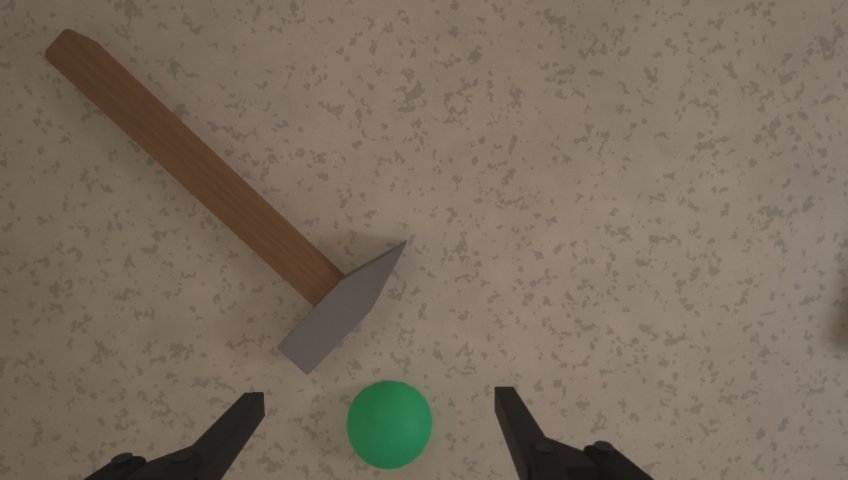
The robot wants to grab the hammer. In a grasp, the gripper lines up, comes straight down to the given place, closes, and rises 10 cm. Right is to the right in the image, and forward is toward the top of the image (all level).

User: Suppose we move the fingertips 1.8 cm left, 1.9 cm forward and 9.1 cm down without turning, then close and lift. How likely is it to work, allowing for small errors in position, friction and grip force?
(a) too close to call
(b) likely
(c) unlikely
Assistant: b

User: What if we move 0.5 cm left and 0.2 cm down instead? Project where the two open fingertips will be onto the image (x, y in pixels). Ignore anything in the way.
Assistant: [251, 401] and [478, 396]

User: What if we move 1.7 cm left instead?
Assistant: [216, 404] and [447, 399]
